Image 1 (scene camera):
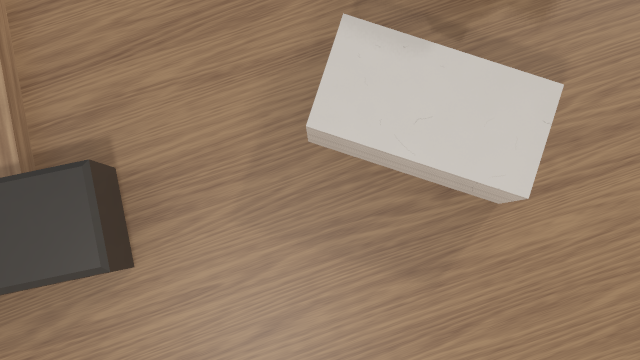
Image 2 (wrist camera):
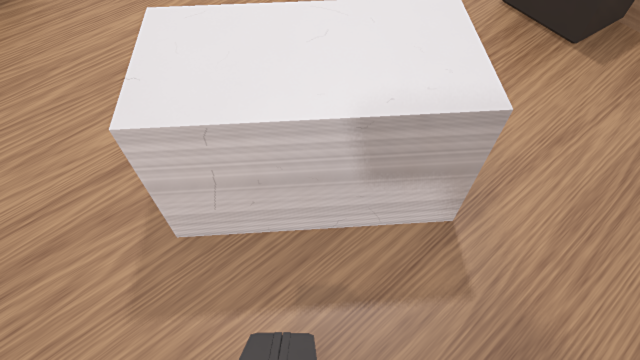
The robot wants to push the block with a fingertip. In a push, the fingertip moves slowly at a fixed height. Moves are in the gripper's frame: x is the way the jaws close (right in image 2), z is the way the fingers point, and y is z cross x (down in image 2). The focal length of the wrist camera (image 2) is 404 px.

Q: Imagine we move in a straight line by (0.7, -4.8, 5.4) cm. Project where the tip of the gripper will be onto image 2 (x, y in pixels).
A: (314, 132)

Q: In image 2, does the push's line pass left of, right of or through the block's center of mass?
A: Through it

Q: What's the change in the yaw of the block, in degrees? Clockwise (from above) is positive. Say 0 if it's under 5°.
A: 0

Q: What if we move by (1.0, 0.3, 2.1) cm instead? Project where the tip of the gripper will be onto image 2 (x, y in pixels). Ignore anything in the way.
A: (322, 307)
